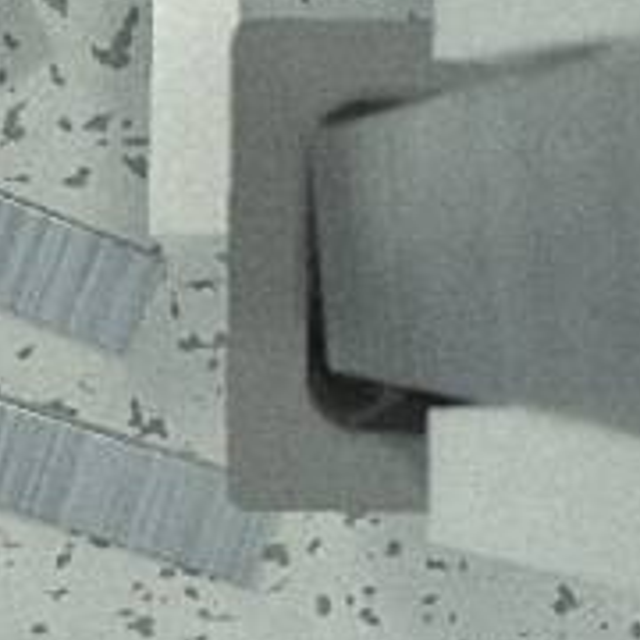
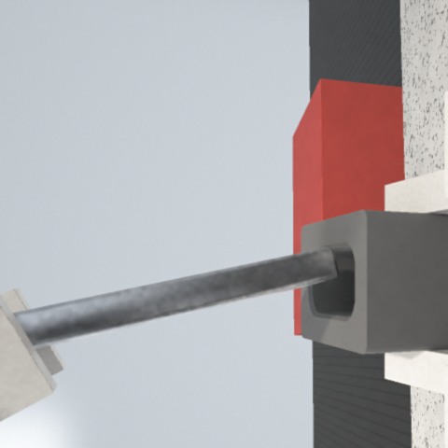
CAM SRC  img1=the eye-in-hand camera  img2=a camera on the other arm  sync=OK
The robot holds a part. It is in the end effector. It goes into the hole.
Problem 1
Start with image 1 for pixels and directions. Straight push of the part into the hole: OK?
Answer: Not yet. Swing the part's tail end 12 deg left, pivoting on its tip. Twist it 6 deg clockwise, as seen from its tail end. Shift the part 2.9 mm right. Then slide it straight in.
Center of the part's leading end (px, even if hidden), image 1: [353, 249]
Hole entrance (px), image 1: [392, 266]
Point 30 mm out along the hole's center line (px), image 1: [400, 270]
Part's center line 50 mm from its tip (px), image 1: [555, 241]
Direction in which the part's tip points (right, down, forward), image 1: [-0.22, 0.01, 0.98]
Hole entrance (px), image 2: [329, 281]
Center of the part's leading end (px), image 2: [322, 266]
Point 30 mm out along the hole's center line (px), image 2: [166, 281]
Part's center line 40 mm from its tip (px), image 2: [97, 316]
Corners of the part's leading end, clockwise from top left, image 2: [307, 261], [334, 250], [339, 272], [311, 281]
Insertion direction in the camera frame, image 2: [0.91, 0.00, 0.41]
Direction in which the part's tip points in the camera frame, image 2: [0.89, -0.21, 0.41]
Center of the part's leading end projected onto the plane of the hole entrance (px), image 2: [331, 266]
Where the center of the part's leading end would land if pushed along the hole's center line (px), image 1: [353, 249]
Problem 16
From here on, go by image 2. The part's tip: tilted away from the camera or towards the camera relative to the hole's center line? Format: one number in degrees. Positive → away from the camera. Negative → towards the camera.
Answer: 1
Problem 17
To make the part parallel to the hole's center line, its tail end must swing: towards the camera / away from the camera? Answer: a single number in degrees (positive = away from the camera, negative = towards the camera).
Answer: 1
